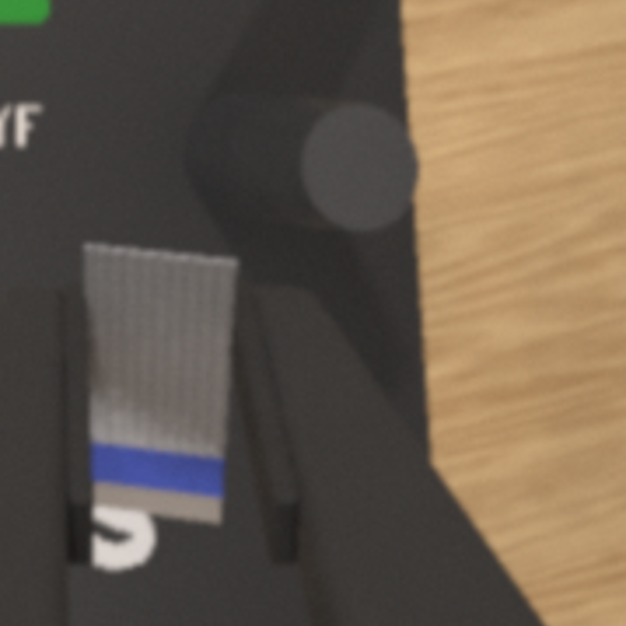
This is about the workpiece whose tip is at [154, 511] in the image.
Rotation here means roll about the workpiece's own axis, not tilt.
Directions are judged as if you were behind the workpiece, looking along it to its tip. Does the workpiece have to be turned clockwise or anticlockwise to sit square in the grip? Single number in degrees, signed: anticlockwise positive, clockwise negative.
9

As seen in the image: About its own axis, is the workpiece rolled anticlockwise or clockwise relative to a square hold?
clockwise

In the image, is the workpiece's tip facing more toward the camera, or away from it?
away

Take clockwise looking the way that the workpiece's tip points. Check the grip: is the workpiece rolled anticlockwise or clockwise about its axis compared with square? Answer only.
clockwise
